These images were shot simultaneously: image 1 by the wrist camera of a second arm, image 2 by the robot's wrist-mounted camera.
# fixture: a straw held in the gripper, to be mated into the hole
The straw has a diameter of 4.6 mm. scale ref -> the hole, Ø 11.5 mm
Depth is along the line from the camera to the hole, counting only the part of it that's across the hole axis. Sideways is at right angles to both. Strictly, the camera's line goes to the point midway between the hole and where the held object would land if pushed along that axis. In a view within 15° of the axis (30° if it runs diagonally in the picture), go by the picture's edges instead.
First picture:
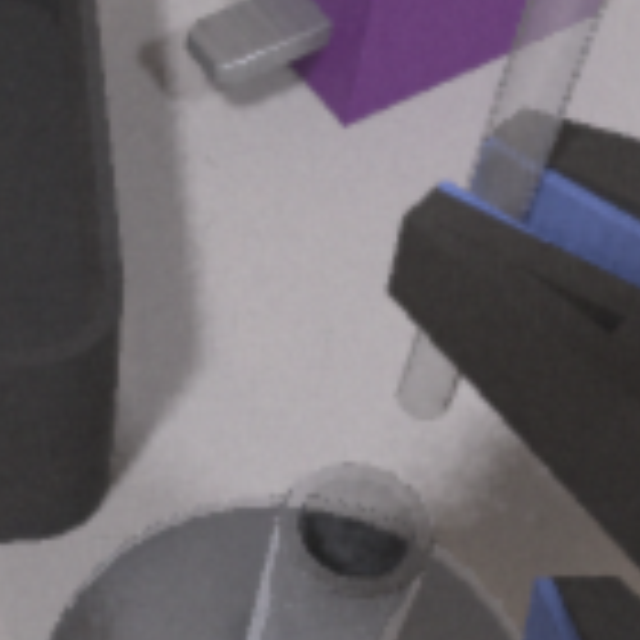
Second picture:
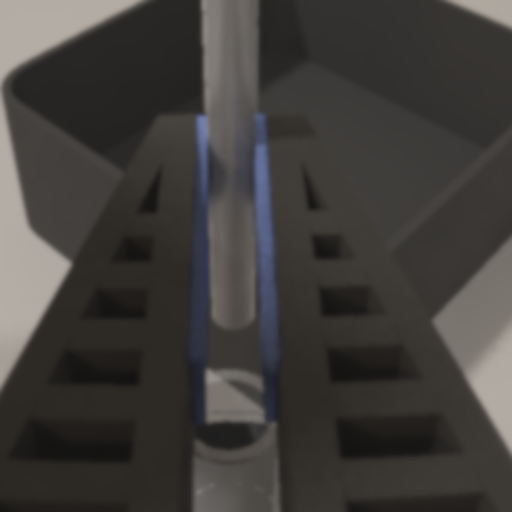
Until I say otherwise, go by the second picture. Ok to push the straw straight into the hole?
Yes. It's lined up and straight, so guide it straight in.

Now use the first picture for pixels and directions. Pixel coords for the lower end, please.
[423, 398]

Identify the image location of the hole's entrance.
[356, 527]

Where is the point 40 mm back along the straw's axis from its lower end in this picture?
[560, 21]

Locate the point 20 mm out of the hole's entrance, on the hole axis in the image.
[397, 408]

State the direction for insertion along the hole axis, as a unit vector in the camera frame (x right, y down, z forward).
[-0.02, 0.45, 0.89]

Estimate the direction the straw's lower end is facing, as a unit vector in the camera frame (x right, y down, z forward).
[-0.02, 0.46, 0.89]

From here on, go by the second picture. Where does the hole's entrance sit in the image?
[228, 414]

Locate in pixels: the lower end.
[233, 313]

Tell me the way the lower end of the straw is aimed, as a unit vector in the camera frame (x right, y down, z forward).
[0.00, 0.78, 0.62]

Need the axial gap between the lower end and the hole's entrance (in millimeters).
22 mm

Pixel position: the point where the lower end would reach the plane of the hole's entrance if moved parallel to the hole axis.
[234, 424]

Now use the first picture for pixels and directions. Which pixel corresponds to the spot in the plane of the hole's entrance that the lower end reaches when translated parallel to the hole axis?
[374, 531]
